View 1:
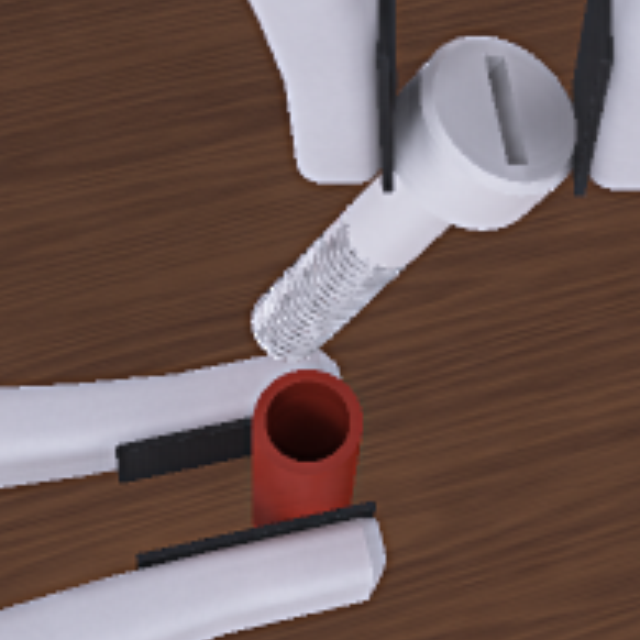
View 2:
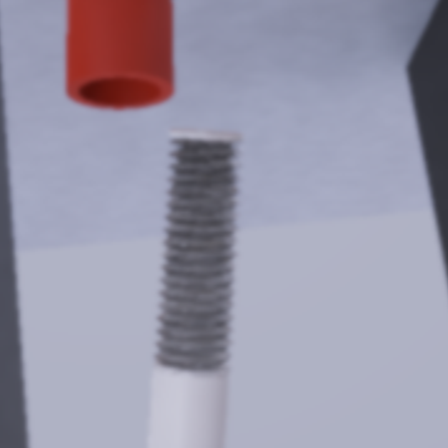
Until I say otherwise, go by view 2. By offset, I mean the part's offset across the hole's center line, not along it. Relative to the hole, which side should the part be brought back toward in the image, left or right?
Left
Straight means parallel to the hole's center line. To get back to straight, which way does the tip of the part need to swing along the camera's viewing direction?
Away from the camera
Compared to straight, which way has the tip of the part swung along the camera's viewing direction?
Toward the camera
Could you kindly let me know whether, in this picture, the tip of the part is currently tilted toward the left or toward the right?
The tip is tilted toward the right.
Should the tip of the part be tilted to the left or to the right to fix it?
The tip should be tilted to the left.
